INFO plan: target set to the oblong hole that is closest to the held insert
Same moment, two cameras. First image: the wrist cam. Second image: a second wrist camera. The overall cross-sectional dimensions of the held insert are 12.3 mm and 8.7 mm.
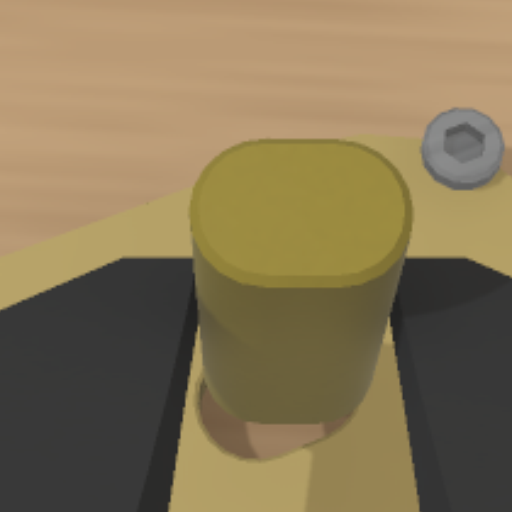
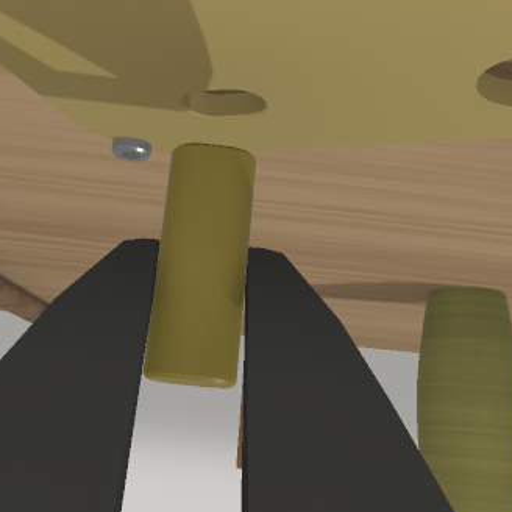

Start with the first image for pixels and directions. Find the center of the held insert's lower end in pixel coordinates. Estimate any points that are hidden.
[288, 366]
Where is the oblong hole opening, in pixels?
[279, 389]
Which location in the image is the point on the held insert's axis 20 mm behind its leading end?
[295, 278]
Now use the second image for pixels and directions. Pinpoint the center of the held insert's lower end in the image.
[214, 154]
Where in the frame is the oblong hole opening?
[223, 104]
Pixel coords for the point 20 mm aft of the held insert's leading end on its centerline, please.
[199, 290]
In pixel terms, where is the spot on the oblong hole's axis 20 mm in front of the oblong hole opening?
[211, 234]
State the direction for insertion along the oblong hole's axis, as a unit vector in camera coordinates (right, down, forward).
[0.08, -0.94, 0.33]
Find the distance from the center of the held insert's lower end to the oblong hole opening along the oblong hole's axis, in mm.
8.2
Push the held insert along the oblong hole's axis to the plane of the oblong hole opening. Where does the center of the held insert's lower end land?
[219, 103]
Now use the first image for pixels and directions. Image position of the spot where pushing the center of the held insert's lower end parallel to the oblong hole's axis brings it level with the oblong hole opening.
[287, 396]
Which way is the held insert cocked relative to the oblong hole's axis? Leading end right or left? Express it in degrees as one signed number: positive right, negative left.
-1
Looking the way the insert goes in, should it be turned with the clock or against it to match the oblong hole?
Against it
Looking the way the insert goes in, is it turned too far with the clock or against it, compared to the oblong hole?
With it
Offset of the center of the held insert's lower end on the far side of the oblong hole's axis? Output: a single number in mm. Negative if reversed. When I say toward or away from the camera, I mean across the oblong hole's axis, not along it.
-0.5
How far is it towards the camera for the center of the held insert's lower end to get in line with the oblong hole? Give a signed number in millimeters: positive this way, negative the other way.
-0.5
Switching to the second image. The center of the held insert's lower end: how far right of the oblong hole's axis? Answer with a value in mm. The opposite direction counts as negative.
-0.6
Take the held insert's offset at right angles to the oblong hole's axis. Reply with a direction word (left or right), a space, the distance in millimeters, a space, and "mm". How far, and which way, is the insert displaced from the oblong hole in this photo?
left 0.6 mm
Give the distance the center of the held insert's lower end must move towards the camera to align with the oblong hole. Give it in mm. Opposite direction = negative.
-0.5
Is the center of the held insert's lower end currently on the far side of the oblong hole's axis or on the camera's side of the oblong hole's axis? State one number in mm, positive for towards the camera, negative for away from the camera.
+0.5
